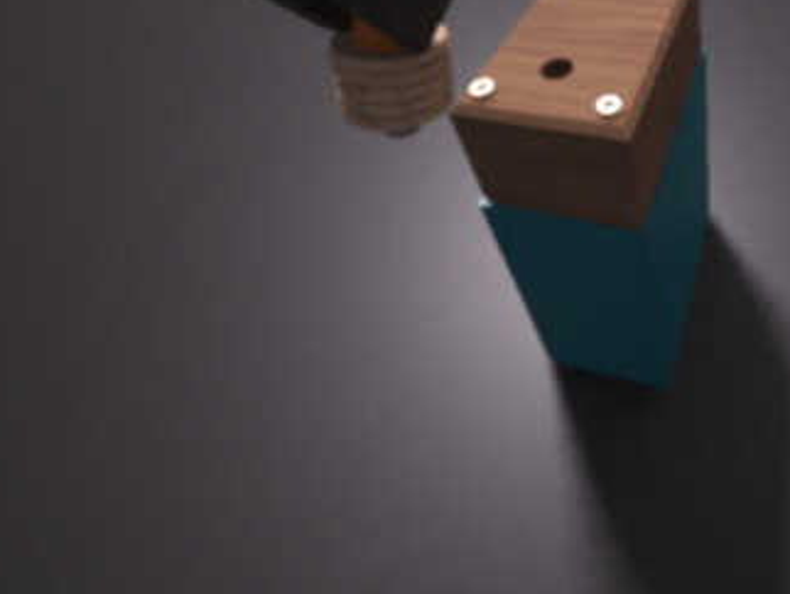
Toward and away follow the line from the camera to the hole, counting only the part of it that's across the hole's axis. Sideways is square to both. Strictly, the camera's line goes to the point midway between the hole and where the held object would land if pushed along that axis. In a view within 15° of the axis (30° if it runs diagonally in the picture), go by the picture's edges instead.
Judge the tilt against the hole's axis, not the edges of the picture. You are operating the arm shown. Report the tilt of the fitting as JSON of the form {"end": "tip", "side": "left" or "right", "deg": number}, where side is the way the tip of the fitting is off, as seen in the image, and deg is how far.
{"end": "tip", "side": "left", "deg": 14}
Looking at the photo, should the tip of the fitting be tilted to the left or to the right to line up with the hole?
To the right.
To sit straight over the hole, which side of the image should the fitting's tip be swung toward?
Right
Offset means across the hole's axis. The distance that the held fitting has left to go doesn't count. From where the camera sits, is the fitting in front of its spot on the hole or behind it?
in front
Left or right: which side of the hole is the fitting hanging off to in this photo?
left
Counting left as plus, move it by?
-30.6 mm
